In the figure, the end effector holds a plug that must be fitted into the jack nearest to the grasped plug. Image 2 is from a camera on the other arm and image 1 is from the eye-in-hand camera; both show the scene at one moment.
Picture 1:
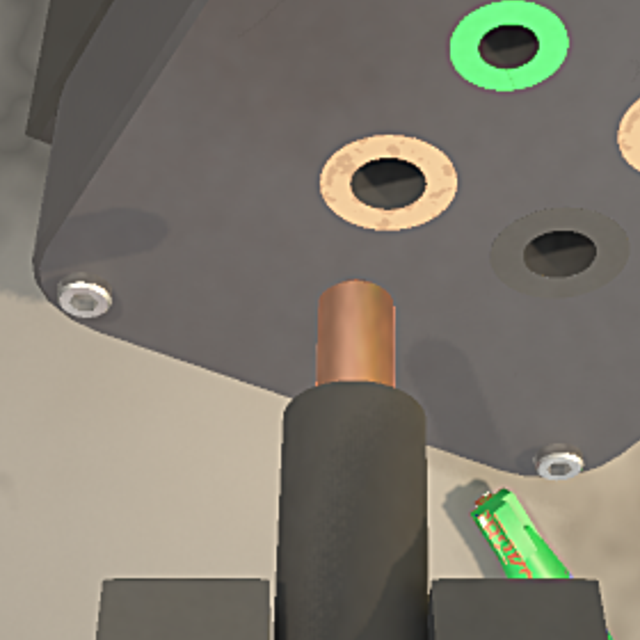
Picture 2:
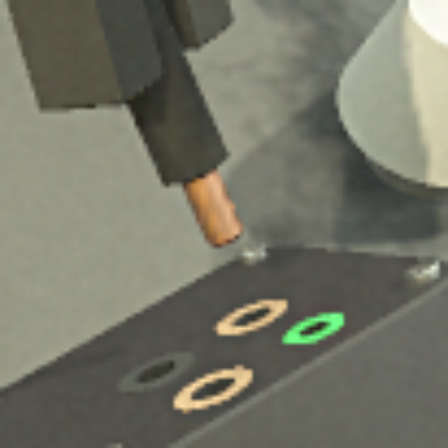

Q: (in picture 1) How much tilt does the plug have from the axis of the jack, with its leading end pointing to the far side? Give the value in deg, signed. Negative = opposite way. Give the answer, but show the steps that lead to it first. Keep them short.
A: Leading end at [356, 295]
20 mm back along its center line: [352, 534]
If it were straight, that would be at [353, 530]
The difference has a component of 4.4 px to the far side
At about 7.84 px/mm, that's 4.4 / 7.84 = 0.6 mm
Its rear end leans asin(0.6 / 20) = 2° that way, so its leading end points to the near side
Final answer: -2
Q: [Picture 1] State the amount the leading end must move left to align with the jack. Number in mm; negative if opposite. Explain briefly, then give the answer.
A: Leading end at [356, 295], jack at [388, 183]
Gap along the axis ≈ 10.8 mm
Pushed straight in, it lands at [357, 187]
Its miss has a component of 31.1 px left
Scale that way ≈ 12.96 px/mm
Offset = 31.1 / 12.96 = 2.4 mm
Final answer: -2.4
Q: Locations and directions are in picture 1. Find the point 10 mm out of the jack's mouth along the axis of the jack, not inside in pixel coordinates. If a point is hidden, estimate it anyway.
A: [388, 283]
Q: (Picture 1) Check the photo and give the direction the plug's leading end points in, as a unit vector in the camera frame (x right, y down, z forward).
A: [0.03, -0.82, 0.58]
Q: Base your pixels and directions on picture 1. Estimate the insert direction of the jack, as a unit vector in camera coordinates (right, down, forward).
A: [0.03, -0.80, 0.60]
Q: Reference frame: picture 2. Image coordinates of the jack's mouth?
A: [251, 317]
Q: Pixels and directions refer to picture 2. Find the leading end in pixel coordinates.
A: [227, 241]
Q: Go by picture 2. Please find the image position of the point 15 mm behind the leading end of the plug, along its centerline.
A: [184, 143]
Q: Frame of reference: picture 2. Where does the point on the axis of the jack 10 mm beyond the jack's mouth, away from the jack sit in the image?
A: [224, 253]
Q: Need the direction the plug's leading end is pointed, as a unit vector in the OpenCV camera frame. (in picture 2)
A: [0.42, 0.89, 0.18]
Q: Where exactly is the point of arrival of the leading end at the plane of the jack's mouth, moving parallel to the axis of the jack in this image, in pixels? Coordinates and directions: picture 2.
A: [256, 310]
